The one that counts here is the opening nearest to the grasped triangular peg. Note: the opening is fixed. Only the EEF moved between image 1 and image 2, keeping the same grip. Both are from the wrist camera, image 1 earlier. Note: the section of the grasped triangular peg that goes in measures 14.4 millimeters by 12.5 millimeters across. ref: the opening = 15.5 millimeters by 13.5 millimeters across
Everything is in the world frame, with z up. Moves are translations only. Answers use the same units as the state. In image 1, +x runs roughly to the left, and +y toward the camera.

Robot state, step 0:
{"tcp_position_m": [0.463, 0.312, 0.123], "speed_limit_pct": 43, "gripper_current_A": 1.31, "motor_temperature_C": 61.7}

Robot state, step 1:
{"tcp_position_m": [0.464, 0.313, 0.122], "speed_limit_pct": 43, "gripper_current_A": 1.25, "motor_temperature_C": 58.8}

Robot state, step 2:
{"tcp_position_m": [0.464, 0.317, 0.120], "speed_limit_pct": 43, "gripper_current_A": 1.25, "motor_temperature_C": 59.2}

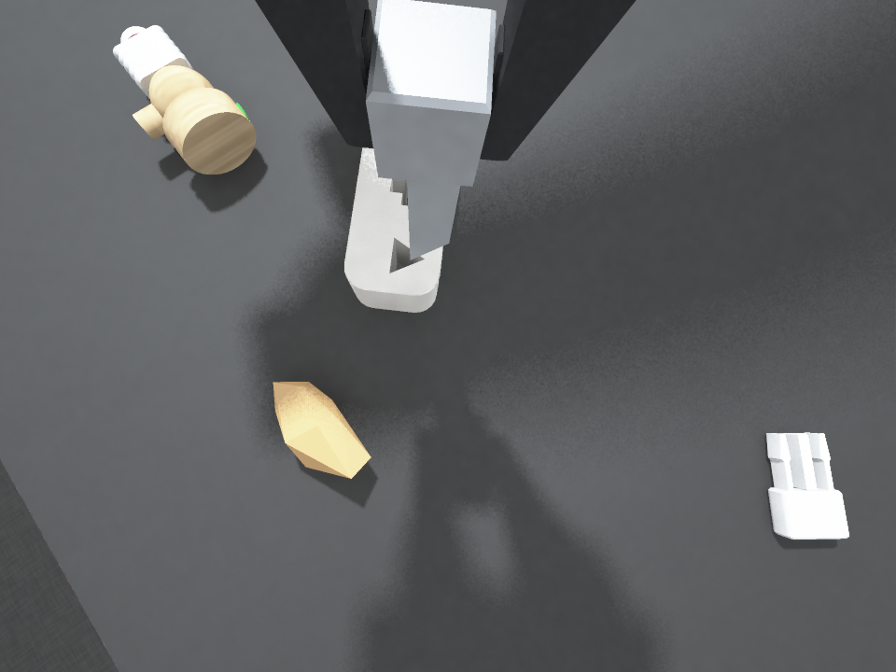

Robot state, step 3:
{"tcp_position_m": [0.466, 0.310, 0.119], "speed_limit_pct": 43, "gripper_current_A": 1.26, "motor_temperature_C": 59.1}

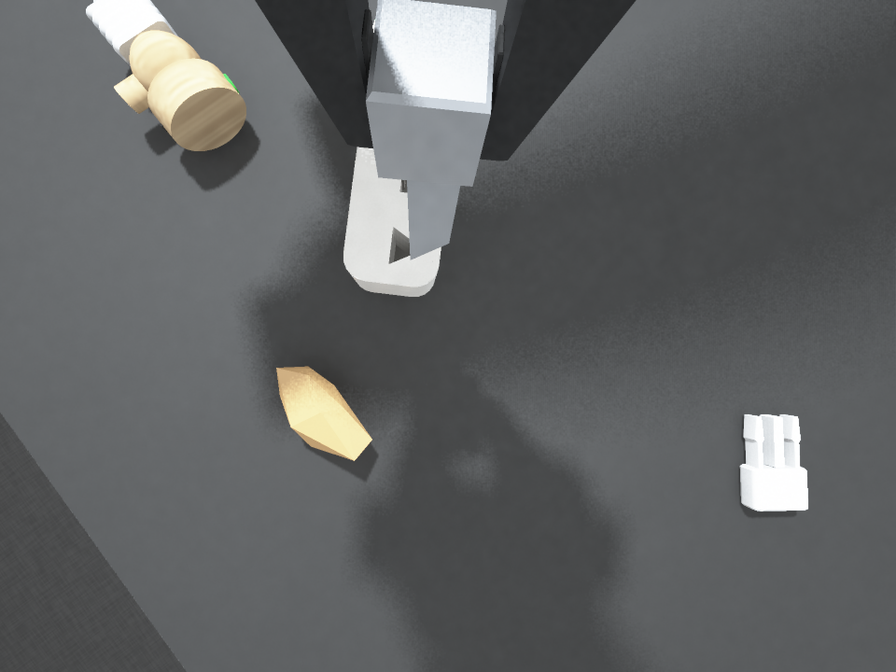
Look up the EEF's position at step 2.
[0.464, 0.317, 0.120]
